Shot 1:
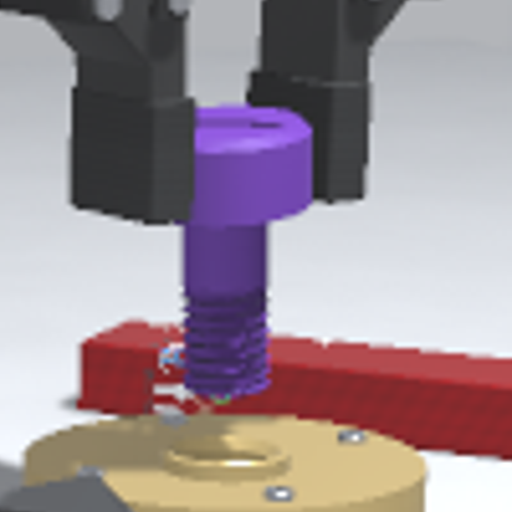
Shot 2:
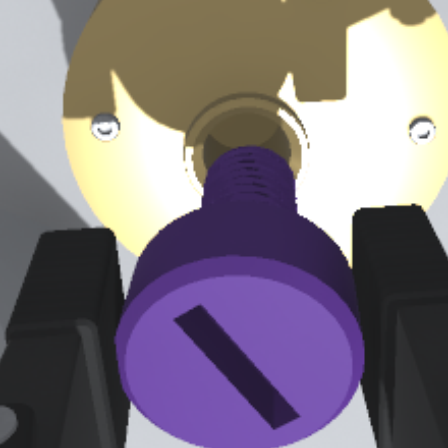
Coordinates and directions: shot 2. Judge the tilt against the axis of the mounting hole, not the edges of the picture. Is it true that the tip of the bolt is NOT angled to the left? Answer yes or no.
yes
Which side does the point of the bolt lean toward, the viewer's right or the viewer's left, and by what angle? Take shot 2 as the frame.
The viewer's right, 4.9°
